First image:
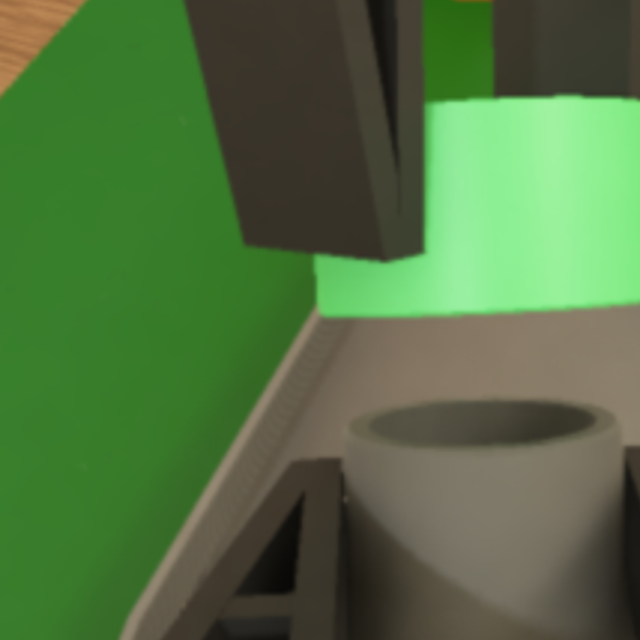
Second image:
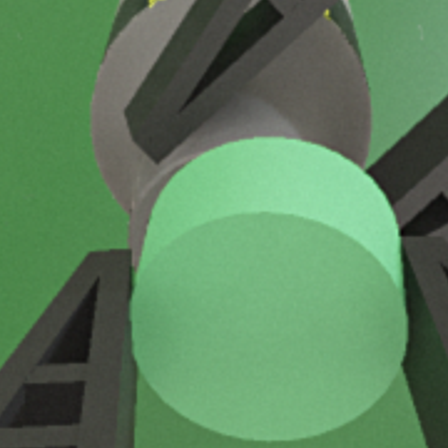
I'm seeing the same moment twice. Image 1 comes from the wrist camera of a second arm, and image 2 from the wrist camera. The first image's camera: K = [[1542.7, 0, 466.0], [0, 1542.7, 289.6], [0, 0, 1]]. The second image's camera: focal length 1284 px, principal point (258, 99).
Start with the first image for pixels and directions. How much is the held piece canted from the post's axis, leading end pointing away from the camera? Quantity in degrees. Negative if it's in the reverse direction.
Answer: -5

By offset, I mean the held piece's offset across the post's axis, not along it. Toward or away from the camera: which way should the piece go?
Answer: Away from the camera

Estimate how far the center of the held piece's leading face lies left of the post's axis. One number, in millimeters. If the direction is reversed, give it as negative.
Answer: -1.2

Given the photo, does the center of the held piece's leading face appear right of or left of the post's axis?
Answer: right
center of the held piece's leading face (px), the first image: (490, 306)
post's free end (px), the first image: (482, 421)
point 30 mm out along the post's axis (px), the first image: (473, 120)
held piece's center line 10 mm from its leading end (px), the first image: (485, 200)
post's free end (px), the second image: (228, 242)
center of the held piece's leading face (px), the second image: (272, 248)
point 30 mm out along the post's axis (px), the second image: (224, 365)
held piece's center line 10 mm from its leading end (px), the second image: (269, 293)
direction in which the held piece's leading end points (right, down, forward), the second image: [0.05, -0.44, 0.90]
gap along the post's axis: 12.6 mm
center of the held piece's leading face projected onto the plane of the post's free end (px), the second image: (271, 203)
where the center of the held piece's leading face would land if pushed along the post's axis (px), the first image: (494, 437)

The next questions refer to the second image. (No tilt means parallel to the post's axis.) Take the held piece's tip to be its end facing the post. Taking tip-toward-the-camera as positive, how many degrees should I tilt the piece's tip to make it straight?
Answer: -4 degrees
